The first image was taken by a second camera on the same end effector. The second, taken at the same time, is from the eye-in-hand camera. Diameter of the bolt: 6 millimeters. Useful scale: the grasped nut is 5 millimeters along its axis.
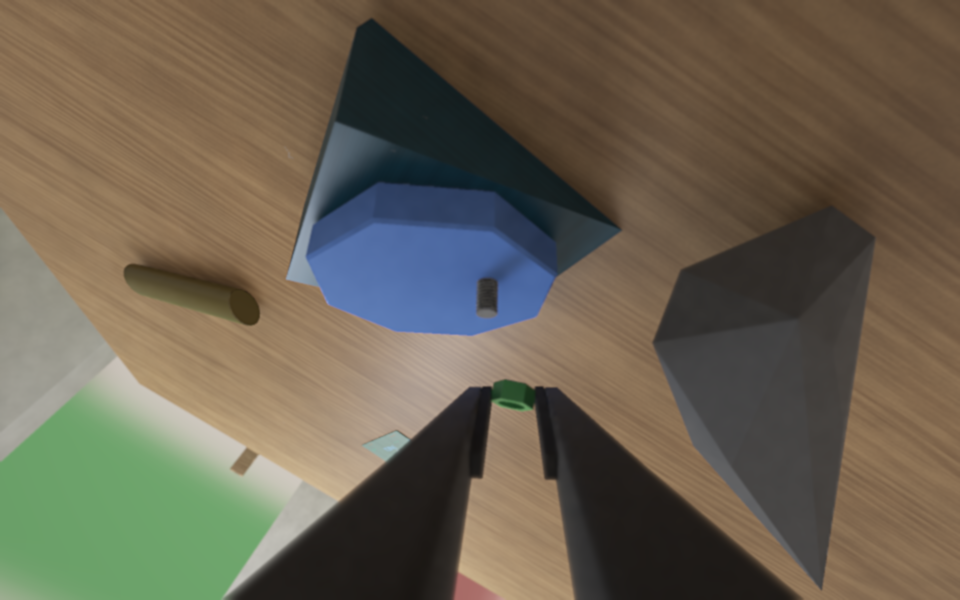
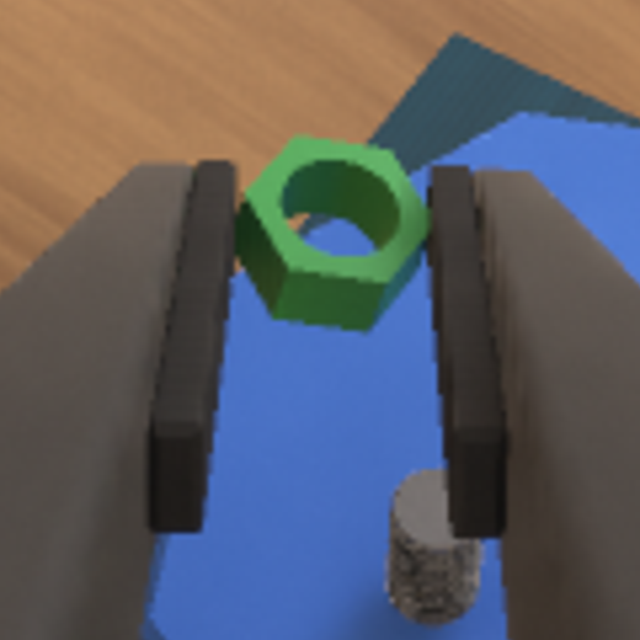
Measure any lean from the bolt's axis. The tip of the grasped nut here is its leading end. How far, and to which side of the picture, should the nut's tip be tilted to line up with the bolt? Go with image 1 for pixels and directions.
11° to the left

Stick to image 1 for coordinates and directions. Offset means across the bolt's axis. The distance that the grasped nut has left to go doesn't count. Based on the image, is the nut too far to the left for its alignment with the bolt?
No

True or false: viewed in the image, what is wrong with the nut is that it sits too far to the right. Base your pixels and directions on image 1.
True

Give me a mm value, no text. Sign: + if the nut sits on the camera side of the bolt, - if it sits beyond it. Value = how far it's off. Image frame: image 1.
-5.3

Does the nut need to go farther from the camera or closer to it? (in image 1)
Closer to the camera, by 5.3 mm.
